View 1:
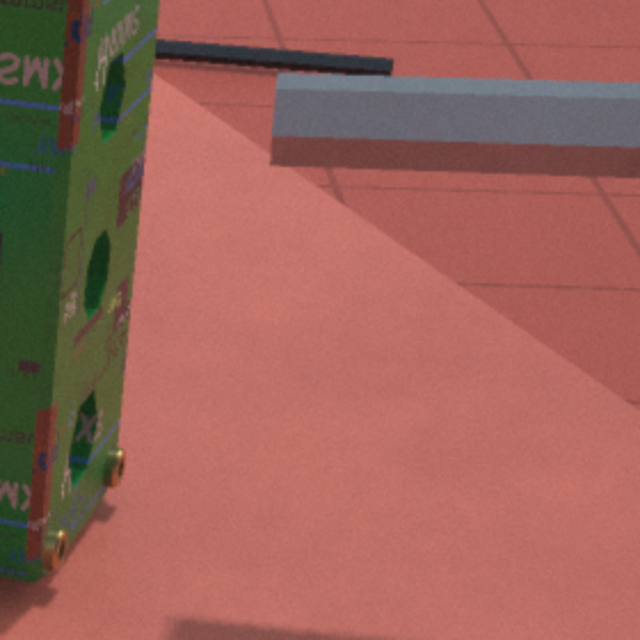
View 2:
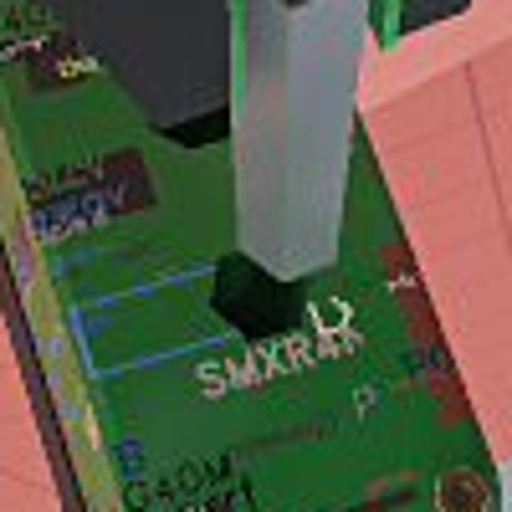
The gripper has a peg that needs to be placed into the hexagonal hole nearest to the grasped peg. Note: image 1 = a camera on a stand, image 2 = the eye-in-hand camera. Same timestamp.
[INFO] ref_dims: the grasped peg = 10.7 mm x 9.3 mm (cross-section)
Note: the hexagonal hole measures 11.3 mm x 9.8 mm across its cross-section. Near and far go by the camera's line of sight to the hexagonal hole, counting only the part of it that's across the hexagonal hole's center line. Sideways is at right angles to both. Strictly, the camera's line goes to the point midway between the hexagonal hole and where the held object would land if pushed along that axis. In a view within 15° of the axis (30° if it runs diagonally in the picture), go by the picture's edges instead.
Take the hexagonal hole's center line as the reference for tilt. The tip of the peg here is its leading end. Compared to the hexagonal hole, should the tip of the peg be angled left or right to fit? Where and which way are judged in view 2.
Left.

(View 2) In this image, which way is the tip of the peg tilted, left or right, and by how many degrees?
Right, 5.7 degrees

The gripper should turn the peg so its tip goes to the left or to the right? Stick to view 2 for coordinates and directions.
So the tip goes to the left.

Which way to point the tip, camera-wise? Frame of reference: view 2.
Toward the camera.

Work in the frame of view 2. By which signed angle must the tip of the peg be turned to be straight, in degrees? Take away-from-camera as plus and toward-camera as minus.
-9.2°

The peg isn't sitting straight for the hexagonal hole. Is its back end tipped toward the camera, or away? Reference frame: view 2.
Toward
